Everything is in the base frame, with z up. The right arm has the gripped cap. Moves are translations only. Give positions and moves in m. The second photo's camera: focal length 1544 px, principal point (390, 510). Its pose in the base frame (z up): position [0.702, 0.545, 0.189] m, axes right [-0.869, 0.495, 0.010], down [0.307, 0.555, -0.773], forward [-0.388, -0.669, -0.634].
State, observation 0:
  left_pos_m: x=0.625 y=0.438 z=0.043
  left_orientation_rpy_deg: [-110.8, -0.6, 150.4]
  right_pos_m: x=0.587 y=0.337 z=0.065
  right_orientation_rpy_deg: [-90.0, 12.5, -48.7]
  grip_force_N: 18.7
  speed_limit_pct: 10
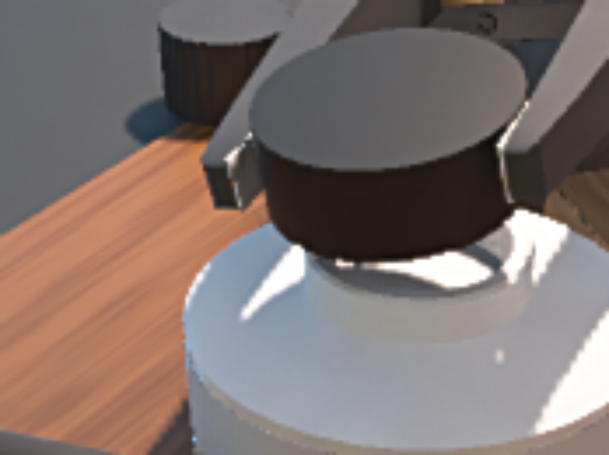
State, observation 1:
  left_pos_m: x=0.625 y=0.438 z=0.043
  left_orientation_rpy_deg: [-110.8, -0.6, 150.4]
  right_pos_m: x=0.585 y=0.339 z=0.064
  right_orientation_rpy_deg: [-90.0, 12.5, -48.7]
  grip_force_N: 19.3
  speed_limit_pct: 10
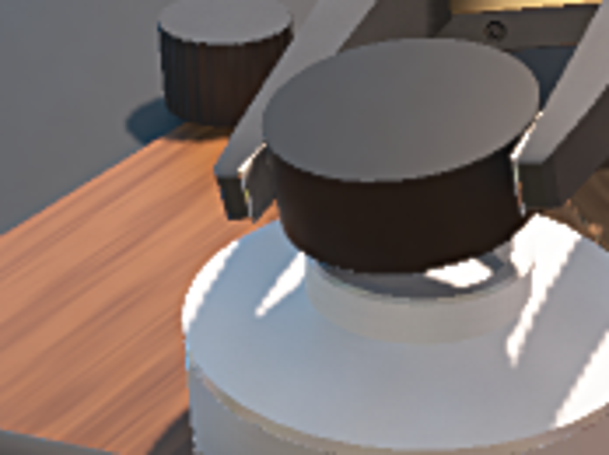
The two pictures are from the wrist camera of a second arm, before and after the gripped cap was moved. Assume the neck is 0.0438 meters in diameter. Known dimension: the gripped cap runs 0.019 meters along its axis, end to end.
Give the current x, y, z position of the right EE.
x=0.585 y=0.339 z=0.064
